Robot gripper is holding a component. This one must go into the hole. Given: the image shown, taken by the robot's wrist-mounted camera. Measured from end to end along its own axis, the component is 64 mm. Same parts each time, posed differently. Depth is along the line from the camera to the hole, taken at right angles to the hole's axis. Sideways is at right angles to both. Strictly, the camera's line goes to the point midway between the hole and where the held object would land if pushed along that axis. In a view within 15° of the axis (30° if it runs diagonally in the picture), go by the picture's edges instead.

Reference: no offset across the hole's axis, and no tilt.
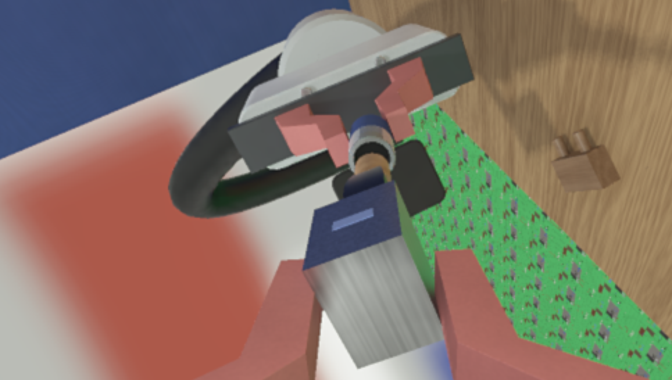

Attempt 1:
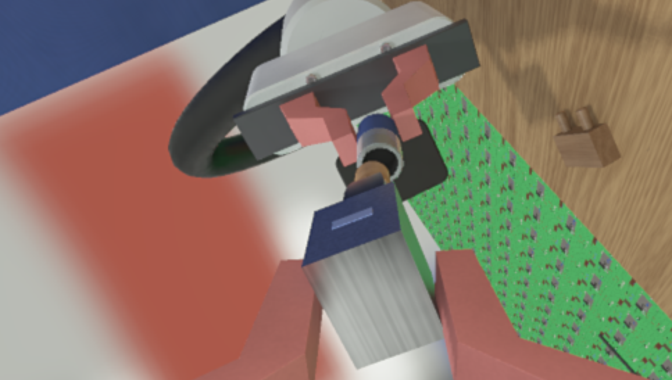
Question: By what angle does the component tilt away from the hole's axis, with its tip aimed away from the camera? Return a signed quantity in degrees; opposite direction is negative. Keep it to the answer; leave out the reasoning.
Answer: +9
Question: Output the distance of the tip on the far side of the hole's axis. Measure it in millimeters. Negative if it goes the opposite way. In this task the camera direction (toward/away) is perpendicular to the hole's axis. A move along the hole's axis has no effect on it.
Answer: -0.7
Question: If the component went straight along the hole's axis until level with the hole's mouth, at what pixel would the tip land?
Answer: (371, 162)
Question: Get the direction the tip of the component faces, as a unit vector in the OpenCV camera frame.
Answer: [-0.09, -0.38, 0.92]

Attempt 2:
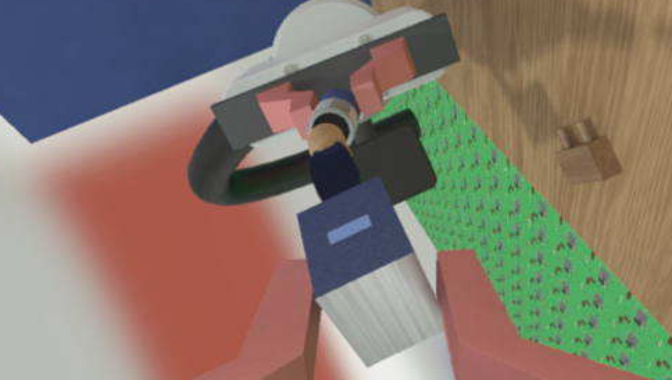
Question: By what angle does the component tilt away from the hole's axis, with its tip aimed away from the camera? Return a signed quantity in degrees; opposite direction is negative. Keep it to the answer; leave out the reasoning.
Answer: -3
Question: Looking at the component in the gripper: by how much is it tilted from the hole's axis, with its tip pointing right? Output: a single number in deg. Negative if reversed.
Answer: -21
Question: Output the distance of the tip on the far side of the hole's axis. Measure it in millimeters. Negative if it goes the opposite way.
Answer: -2.1
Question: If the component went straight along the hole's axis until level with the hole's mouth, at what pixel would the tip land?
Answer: (330, 123)
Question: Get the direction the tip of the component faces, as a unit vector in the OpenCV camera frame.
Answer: [-0.32, -0.57, 0.76]

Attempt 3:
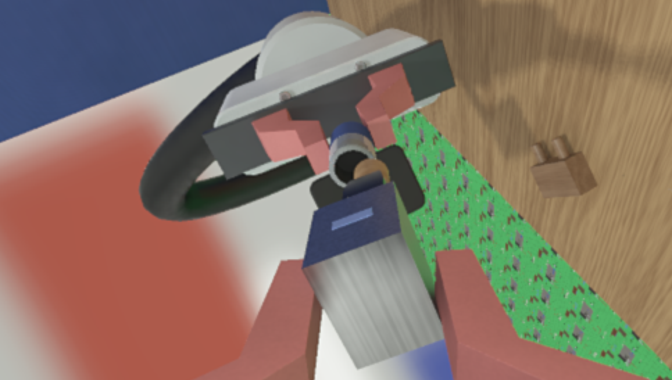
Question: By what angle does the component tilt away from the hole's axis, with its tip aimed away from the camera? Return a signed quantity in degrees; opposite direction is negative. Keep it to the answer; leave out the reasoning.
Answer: +2
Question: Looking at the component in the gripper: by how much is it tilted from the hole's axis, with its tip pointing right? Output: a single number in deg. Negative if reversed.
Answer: +2
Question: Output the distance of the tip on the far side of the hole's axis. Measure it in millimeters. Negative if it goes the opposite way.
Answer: +0.6
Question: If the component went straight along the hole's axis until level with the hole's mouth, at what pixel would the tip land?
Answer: (370, 168)
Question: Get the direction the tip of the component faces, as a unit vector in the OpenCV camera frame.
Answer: [-0.10, -0.39, 0.91]

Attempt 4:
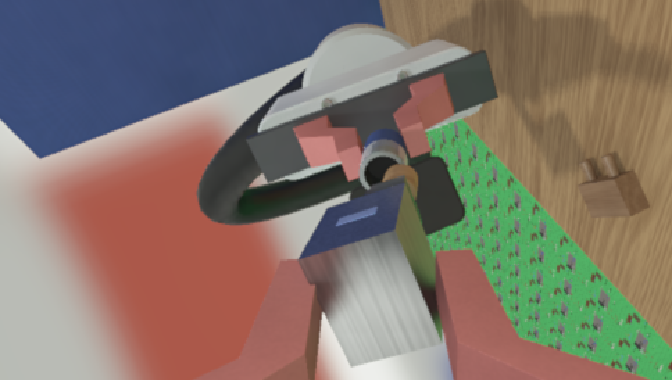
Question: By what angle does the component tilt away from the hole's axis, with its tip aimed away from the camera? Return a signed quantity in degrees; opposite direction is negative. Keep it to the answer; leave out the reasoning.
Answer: +2
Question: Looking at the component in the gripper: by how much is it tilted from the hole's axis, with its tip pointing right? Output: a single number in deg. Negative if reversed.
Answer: +5
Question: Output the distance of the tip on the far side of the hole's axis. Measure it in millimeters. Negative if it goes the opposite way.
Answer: +0.7
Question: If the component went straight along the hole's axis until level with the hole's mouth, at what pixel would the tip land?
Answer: (401, 177)
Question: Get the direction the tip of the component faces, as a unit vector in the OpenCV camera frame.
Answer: [0.05, -0.36, 0.93]

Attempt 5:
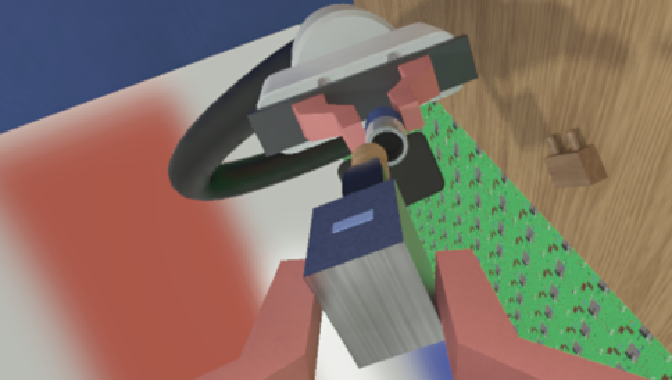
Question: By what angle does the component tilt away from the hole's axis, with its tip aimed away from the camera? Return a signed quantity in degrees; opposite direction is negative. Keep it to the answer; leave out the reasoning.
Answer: -3
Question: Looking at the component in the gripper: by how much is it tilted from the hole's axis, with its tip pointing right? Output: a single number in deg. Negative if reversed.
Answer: 0
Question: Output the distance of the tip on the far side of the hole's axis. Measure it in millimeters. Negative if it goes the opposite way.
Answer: -6.5
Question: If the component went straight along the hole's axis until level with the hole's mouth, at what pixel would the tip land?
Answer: (368, 130)
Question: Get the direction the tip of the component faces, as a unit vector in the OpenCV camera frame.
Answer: [-0.11, -0.48, 0.87]
